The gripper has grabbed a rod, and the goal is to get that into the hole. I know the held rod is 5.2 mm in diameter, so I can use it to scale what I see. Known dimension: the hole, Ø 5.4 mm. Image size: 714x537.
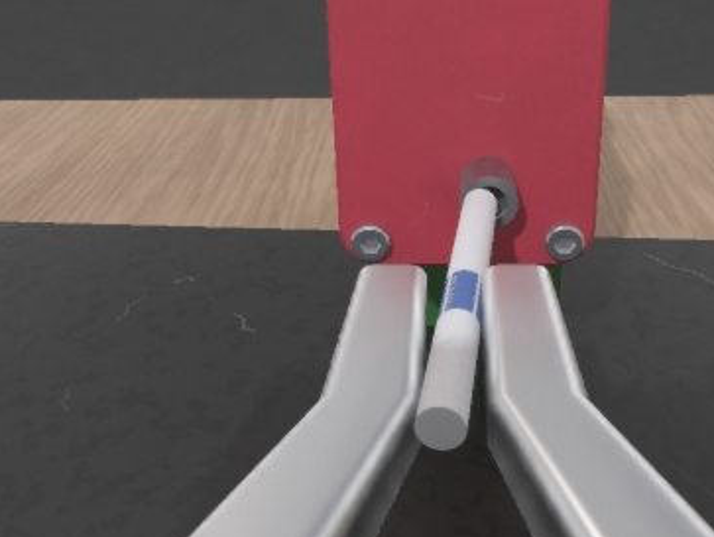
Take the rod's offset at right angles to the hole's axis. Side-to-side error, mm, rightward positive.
-1 mm
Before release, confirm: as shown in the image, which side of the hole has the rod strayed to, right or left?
Left
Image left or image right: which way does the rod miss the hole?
Image left
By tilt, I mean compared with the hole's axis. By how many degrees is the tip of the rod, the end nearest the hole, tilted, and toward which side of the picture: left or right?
6.2° to the right
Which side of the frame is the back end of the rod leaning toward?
Left
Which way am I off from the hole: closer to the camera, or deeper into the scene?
Closer to the camera.
